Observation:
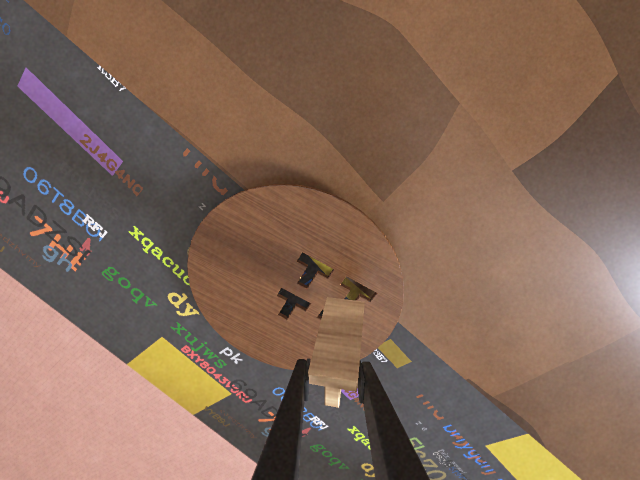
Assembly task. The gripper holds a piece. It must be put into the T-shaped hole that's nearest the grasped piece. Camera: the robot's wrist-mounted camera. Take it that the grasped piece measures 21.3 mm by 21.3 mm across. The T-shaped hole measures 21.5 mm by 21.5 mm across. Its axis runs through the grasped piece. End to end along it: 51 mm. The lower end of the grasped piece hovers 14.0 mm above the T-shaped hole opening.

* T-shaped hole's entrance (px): x=352, y=297
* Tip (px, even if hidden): x=344, y=312
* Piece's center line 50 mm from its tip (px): x=332, y=391
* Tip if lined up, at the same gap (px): x=351, y=311
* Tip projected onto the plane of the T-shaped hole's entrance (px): x=346, y=298
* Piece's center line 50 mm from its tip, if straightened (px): x=337, y=386
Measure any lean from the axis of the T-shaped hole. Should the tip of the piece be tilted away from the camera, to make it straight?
Yes
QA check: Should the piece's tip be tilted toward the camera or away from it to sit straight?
The tip should be tilted 5° away from the camera.
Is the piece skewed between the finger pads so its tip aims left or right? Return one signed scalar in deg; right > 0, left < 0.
9
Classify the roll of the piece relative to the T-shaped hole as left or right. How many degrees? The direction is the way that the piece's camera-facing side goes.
Left, 28 deg
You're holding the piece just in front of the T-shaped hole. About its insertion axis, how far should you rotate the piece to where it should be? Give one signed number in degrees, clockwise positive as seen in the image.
+28°
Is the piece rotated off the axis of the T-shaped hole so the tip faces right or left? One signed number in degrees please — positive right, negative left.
2
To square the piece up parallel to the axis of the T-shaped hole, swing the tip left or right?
Left
